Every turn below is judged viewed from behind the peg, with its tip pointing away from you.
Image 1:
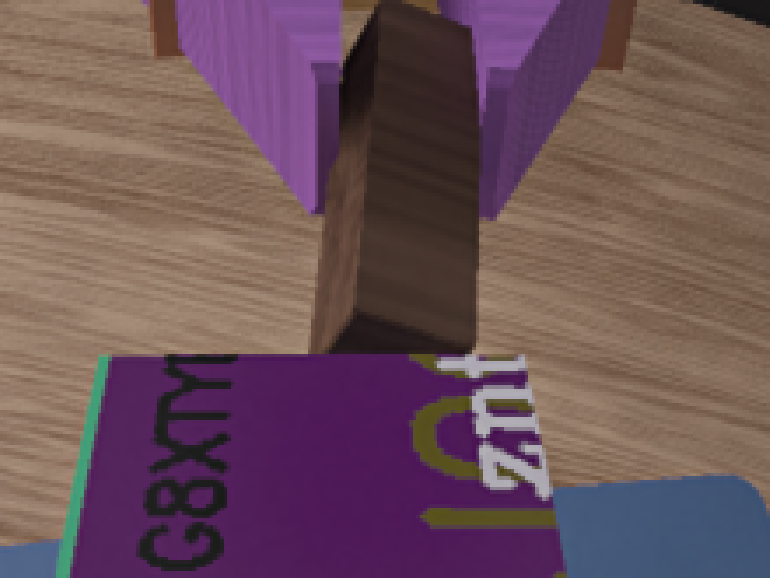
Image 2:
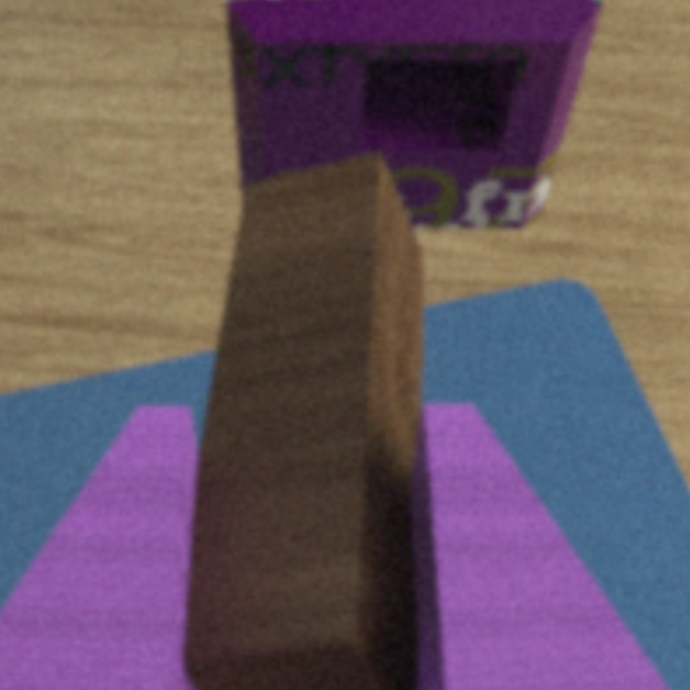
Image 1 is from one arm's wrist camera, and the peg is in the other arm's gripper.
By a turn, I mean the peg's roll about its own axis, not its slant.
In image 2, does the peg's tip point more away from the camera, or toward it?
away
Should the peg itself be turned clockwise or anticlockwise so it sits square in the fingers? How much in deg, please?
21° clockwise
